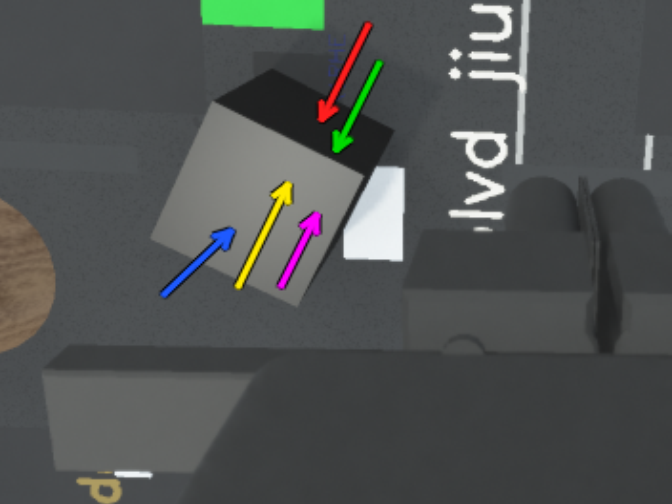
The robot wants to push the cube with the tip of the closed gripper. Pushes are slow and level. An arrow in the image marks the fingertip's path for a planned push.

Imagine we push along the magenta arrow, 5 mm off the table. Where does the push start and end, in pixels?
From [281, 285] to [316, 215]

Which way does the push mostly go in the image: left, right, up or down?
up

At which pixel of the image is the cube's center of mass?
[283, 179]

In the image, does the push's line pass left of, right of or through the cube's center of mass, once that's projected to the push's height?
Right of it

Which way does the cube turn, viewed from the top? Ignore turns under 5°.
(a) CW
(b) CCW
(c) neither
b
